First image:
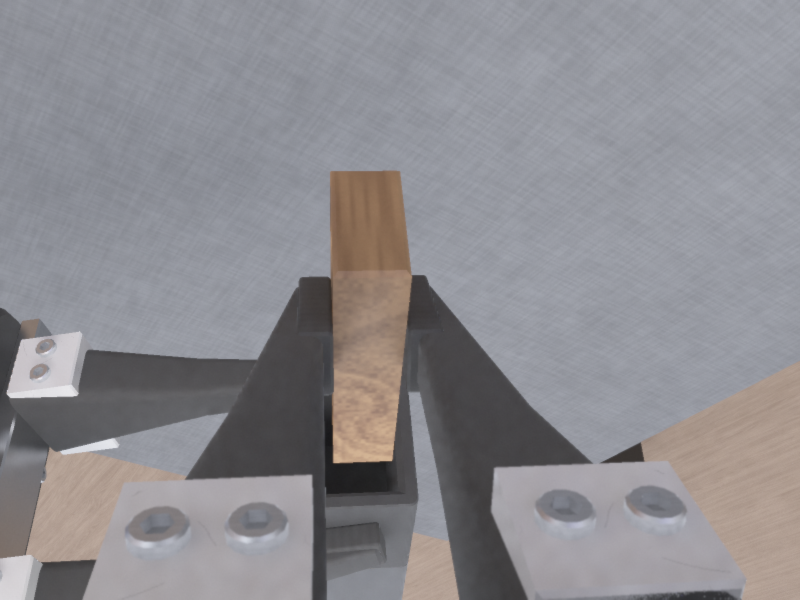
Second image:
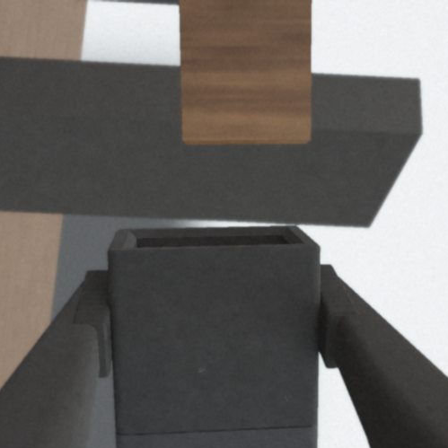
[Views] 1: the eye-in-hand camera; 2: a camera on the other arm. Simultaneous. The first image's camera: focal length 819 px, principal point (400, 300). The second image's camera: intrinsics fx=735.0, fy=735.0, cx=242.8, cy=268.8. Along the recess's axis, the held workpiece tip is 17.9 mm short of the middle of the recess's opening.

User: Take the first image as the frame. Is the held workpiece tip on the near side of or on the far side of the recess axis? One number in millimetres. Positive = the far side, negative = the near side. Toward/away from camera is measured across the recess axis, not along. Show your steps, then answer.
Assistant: The first image: tip at (360, 413), recess at (355, 430)
The second image: tip at (244, 143), recess at (211, 236)
Let g be the gap along the axis, d the offset away from the first image's camera, and s the offset to the right in the first image
s ≈ 1.0 mm
In the first image it looks 3.6 mm out along the axis: 0.51 g + 0.86 d = 3.6
In the second image it looks 17.8 mm out along the axis: 0.99 g + 0.16 s = 17.8
Solving: g = 17.8 mm, d = -6.4 mm
So: -6.4
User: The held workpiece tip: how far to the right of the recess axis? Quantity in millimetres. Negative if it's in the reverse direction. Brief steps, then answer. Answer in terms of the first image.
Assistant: Tip at (360, 413), recess at (355, 430)
Gap along the axis ≈ 17.9 mm
Pushed straight in, it lands at (358, 455)
Its miss has a component of 4.4 px right
Scale that way ≈ 4.35 px/mm
Offset = 4.4 / 4.35 = 1.0 mm
So: 1.0
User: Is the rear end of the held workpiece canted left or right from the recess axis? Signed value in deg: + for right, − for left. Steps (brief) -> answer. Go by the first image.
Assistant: Tip at (360, 413)
50 mm back along its center line: (367, 250)
If it were straight, that would be at (366, 250)
The difference has a component of 0.7 px right
At about 6.1 px/mm, that's 0.7 / 6.1 = 0.1 mm
Its rear end leans asin(0.1 / 50) = 0° that way
So: 0
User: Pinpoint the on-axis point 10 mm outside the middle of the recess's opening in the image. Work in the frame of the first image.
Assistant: (355, 407)
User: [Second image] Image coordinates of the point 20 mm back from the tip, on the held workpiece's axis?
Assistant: (243, 34)
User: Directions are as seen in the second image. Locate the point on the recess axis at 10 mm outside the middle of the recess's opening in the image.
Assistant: (211, 185)
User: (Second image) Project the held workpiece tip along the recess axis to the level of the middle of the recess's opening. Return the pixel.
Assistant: (244, 235)
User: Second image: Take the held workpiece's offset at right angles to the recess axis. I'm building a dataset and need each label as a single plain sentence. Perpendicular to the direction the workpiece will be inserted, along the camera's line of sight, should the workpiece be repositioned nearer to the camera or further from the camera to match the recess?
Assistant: It should be repositioned nearer to the camera.
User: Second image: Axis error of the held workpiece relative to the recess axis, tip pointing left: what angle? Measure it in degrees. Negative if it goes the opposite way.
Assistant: 0
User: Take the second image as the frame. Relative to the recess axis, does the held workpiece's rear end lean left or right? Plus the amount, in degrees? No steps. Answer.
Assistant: 0°
